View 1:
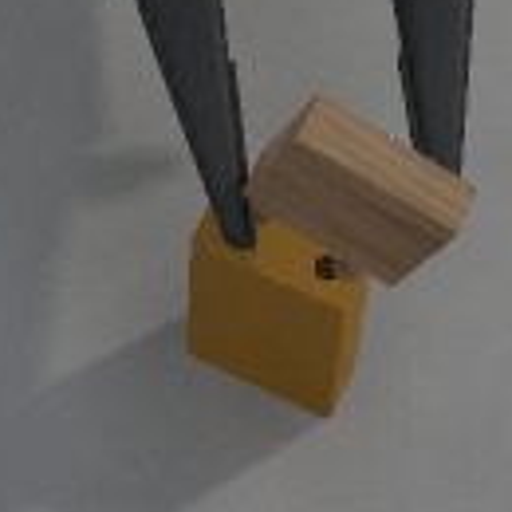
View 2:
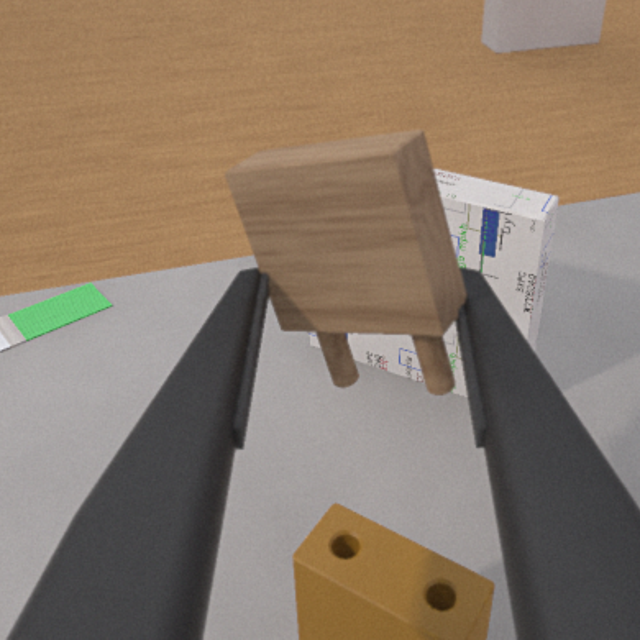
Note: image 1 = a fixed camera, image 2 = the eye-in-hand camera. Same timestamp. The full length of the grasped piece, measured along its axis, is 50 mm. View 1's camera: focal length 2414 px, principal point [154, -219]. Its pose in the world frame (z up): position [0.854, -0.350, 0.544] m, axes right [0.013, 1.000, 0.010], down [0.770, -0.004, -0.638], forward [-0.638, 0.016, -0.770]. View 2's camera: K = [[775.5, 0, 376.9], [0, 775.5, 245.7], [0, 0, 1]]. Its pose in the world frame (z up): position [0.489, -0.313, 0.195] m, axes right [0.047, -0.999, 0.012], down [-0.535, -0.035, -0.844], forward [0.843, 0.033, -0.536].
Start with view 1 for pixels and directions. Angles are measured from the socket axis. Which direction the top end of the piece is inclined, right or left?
It is inclined to the right.
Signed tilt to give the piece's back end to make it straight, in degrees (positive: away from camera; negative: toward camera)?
+7°
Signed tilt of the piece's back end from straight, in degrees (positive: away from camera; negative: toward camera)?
-7°
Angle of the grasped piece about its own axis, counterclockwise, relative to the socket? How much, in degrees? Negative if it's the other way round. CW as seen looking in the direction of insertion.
3
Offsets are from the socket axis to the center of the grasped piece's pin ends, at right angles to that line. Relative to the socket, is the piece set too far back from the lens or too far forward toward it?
Too far forward toward the lens, 17.5 mm.
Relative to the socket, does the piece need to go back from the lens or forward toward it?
Back from the lens, 17.5 mm.
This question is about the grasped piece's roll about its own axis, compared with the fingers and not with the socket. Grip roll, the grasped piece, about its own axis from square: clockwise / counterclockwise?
Clockwise
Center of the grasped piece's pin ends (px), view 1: [299, 244]
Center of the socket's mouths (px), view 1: [282, 246]
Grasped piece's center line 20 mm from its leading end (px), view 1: [333, 213]
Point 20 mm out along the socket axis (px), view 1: [286, 202]
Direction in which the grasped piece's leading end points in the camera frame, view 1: [-0.30, 0.48, 0.83]
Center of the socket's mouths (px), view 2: [392, 569]
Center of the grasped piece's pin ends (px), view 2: [392, 385]
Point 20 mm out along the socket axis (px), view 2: [394, 503]
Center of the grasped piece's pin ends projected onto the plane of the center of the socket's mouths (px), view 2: [389, 497]
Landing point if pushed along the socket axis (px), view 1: [291, 318]
